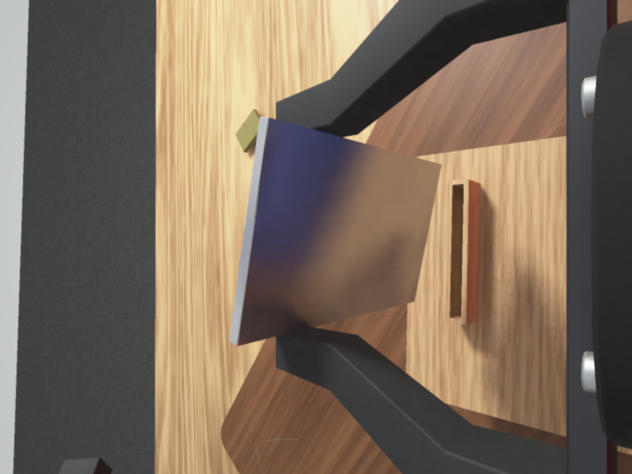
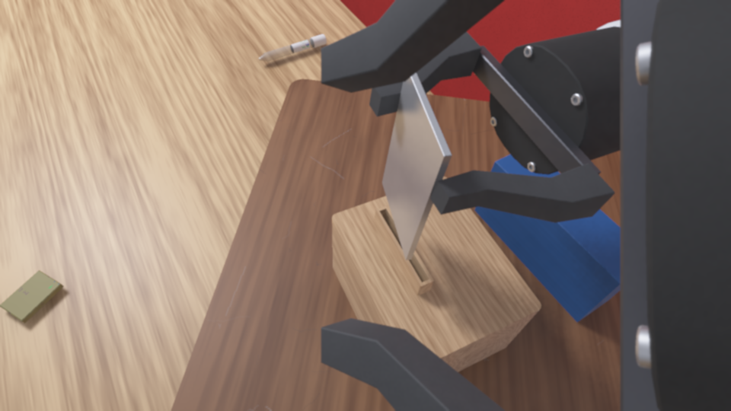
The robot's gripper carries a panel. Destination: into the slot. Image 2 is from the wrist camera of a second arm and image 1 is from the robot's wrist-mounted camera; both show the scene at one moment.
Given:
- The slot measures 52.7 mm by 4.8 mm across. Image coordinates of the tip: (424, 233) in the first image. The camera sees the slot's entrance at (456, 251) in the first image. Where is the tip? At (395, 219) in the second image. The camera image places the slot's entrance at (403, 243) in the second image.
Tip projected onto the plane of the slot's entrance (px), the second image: (392, 237)
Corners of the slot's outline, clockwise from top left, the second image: (379, 210), (386, 208), (429, 279), (421, 282)
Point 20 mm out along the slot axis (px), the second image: (407, 224)
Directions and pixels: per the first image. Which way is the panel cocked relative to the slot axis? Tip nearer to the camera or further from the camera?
Further
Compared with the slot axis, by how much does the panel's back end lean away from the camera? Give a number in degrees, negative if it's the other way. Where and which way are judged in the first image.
-2
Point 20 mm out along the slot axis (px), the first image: (432, 249)
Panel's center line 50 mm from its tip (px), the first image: (339, 234)
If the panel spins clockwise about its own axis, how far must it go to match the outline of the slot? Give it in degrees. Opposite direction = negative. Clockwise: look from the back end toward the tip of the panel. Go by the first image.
-12
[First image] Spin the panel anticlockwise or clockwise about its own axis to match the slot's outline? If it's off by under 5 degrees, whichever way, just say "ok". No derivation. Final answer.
Anticlockwise
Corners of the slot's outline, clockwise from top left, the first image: (452, 184), (463, 183), (461, 319), (449, 318)
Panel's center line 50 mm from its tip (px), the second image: (412, 160)
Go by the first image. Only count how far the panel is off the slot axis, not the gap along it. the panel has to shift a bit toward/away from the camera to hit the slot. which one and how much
toward, 4 mm
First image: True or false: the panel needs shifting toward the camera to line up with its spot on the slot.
True
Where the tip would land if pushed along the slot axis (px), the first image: (447, 236)
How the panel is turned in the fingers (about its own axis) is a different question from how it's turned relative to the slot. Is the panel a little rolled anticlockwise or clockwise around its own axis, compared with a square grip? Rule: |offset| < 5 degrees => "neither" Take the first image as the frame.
Clockwise
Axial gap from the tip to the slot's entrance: 1.9 cm
